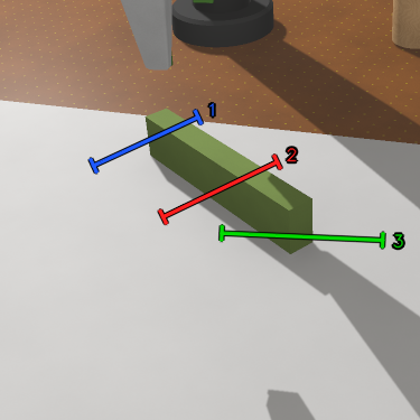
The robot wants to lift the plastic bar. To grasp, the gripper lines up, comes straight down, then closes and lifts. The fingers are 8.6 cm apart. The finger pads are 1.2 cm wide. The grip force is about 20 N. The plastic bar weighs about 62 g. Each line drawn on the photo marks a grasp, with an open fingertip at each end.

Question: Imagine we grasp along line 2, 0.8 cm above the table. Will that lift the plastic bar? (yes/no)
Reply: yes
